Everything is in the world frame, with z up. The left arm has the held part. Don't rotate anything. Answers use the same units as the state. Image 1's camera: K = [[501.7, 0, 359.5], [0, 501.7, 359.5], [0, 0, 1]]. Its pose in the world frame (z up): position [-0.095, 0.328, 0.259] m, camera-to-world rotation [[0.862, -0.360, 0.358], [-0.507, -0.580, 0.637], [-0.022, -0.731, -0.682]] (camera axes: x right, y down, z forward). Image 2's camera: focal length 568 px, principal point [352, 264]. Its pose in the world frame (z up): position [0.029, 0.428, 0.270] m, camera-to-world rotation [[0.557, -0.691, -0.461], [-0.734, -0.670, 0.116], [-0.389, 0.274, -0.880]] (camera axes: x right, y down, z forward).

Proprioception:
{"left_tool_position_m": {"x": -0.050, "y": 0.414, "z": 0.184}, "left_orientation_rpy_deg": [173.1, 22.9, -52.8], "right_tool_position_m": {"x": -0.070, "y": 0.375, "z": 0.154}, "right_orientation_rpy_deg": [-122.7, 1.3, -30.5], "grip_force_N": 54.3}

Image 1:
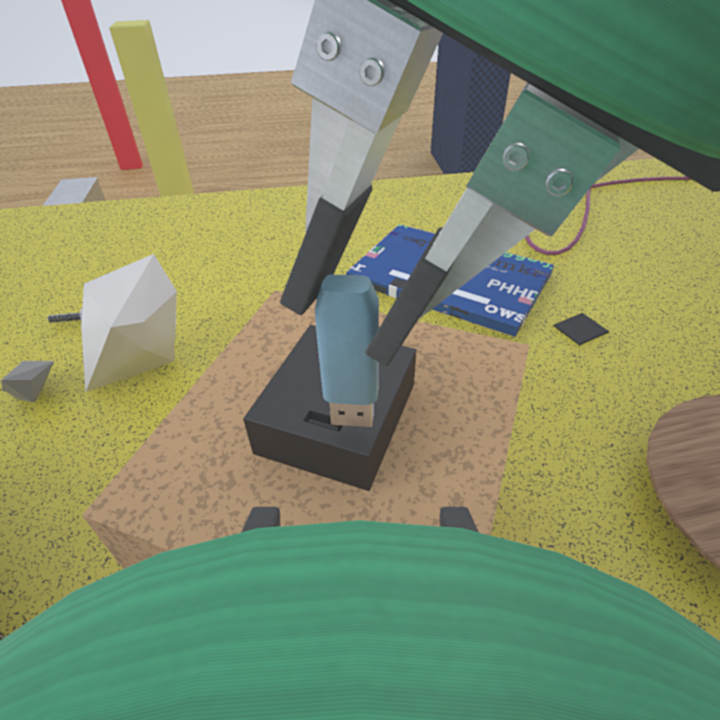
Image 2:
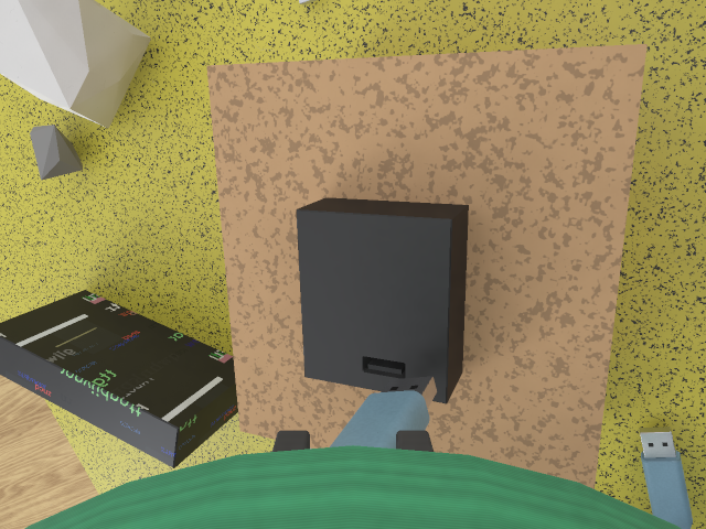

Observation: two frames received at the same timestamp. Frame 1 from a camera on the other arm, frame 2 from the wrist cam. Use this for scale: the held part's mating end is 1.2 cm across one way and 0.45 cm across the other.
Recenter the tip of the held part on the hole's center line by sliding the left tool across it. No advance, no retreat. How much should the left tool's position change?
{"x": -0.005, "y": 0.008, "z": 0.000}
